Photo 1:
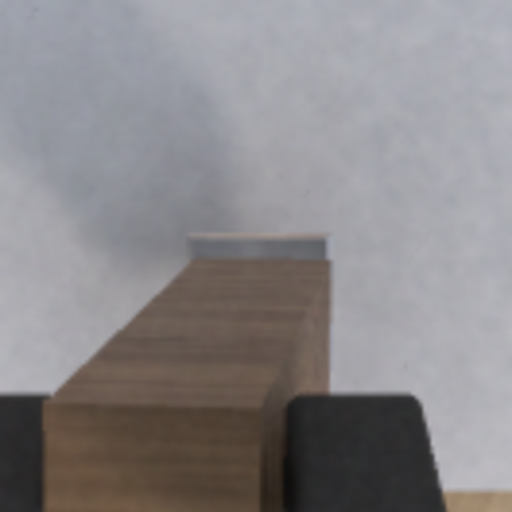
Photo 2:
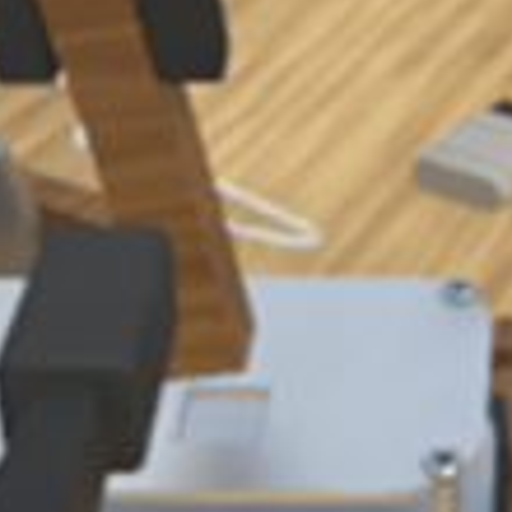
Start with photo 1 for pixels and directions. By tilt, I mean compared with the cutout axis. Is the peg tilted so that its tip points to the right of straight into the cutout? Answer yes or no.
yes
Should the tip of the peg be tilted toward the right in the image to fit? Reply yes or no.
no
